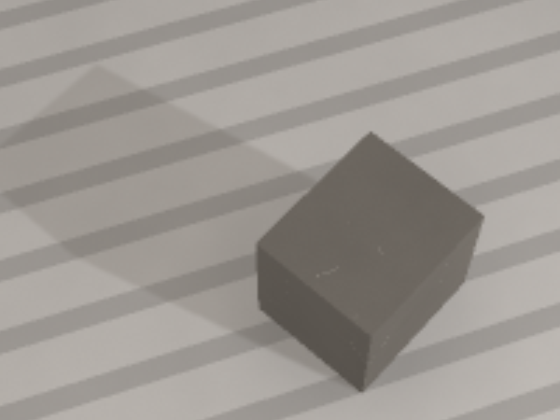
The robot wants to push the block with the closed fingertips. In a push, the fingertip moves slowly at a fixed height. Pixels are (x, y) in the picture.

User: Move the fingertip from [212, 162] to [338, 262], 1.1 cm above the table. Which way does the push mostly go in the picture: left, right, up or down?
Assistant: right

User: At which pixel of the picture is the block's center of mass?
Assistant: [366, 264]

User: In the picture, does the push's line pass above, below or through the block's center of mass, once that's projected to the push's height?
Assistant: Through it

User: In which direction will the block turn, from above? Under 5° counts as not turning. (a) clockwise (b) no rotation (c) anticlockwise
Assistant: b
